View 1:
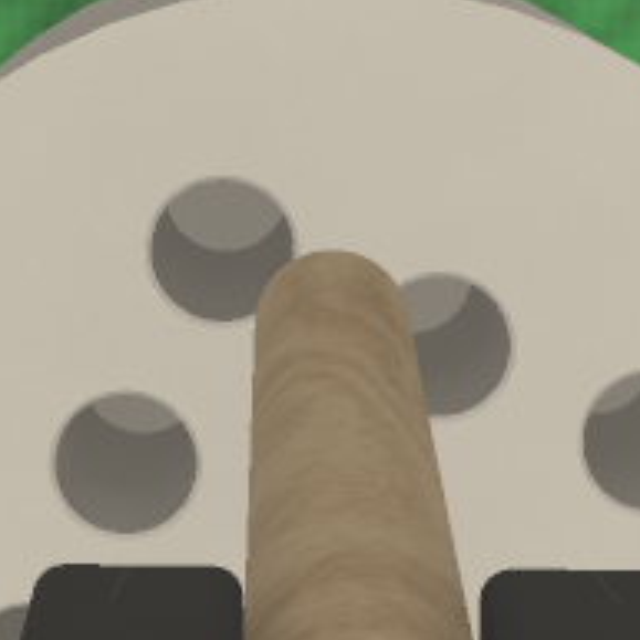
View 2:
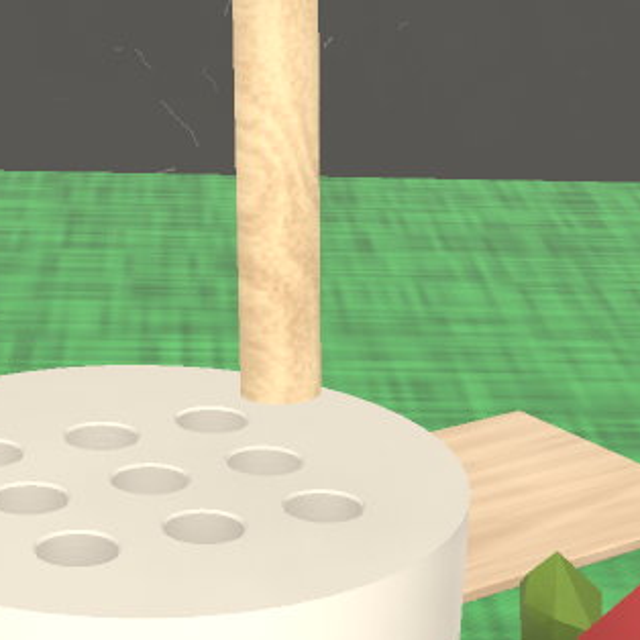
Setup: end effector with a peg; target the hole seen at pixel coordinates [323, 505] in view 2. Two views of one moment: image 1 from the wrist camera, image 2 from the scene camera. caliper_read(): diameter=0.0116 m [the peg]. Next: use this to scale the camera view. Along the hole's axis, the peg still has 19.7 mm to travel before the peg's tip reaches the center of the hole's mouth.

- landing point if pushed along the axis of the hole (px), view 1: (323, 279)
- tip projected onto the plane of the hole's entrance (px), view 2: (276, 517)
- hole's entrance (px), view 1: (222, 251)
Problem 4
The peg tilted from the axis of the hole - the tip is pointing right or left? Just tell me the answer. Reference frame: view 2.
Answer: right
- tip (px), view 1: (331, 325)
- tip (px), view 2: (280, 392)
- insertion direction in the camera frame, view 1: [-0.02, -0.10, 0.99]
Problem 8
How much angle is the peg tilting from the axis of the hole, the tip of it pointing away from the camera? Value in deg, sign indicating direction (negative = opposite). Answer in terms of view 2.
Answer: -3.0
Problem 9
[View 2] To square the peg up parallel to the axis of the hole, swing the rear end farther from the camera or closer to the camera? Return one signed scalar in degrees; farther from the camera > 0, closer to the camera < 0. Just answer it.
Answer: -3.0
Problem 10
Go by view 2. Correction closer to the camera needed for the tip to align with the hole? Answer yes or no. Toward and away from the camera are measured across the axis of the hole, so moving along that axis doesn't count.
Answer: no
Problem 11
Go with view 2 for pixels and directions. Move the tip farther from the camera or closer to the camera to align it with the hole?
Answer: farther
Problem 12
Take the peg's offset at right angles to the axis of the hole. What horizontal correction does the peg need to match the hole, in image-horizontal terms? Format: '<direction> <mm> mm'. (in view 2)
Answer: right 7.0 mm
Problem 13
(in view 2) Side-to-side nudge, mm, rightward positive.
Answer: 7.0 mm
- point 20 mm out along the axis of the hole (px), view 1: (219, 295)
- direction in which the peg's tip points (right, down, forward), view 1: [0.00, -0.17, 0.99]
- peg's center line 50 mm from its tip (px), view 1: (350, 559)
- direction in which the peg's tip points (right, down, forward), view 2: [0.01, 0.94, 0.34]
